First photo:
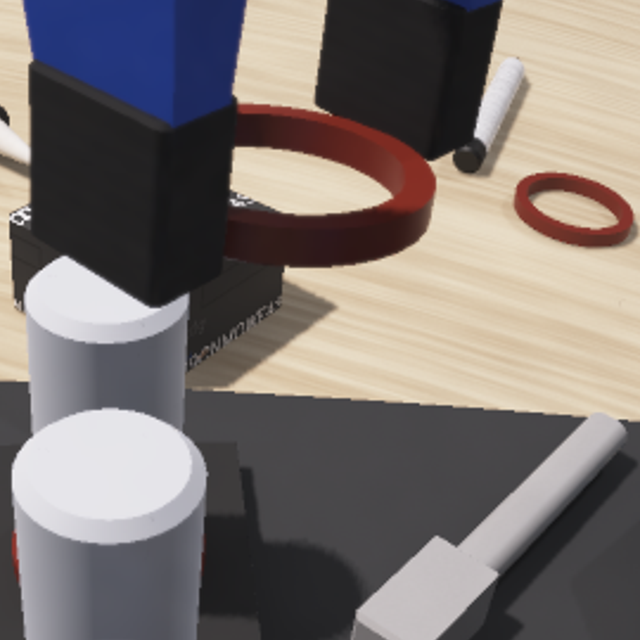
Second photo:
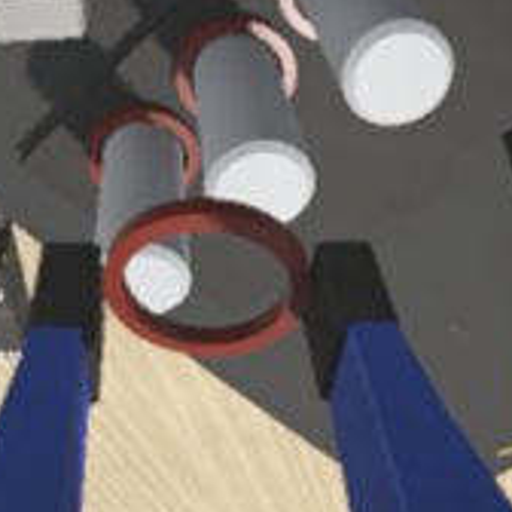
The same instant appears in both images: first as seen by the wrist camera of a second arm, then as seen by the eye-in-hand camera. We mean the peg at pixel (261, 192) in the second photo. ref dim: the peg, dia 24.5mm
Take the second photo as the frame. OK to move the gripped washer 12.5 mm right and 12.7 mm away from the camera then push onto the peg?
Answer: No. Tilt the gripped washer's back end 6 degrees right, pivoting on its leading end. Then make that move, and guide it straight on.
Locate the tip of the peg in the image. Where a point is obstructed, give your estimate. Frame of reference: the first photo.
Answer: [109, 461]
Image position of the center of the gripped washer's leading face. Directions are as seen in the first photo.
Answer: [272, 195]
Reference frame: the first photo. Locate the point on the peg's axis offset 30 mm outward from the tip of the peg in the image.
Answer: [108, 256]
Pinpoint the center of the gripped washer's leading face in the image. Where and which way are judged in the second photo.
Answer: [207, 274]
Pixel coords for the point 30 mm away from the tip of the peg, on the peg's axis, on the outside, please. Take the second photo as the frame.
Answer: [280, 289]
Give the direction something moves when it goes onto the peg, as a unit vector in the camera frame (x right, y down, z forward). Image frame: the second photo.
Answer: [0.00, -0.59, 0.81]
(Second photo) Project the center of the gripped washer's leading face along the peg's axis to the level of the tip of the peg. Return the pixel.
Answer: [196, 153]
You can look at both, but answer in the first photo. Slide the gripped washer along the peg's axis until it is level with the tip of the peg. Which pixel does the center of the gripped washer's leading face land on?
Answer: [249, 446]
